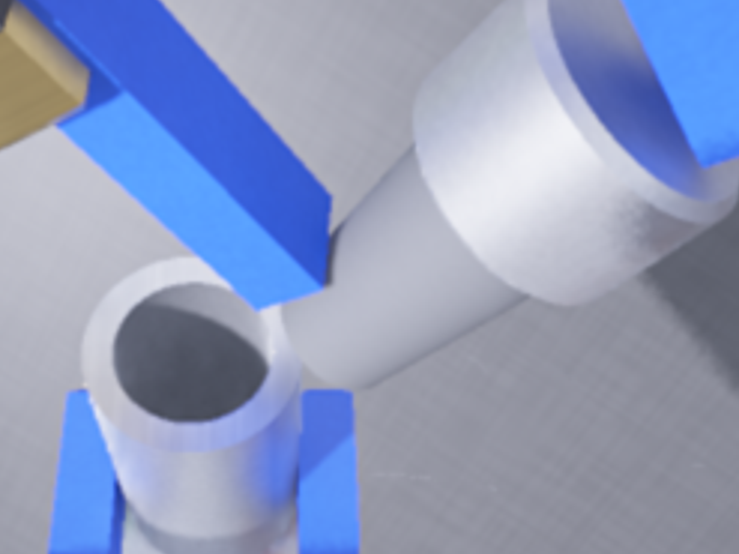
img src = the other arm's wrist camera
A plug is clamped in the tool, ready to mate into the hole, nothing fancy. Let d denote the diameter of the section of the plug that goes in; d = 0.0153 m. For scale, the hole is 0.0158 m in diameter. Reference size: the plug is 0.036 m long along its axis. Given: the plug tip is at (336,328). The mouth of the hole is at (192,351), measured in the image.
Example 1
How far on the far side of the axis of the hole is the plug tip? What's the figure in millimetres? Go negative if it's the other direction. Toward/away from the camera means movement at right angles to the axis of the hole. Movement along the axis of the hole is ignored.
-1.0
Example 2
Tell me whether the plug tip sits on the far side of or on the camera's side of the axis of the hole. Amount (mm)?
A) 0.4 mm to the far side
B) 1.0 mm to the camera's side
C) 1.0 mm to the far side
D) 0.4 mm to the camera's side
B
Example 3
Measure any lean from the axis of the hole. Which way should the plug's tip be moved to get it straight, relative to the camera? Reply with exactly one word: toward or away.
away
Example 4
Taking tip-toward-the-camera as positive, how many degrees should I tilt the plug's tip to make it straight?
-3 degrees
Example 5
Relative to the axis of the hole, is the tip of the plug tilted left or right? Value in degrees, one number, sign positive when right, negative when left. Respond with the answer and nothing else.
-34
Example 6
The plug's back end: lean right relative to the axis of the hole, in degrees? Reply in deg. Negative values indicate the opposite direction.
+34
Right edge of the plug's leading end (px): (390,347)
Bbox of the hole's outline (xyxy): [111, 282, 272, 423]
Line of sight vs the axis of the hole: 29°
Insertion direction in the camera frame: [0.00, 0.39, 0.92]
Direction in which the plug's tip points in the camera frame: [-0.55, 0.38, 0.74]
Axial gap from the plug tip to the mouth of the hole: 5.4 mm
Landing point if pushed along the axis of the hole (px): (334,356)
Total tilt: 34°
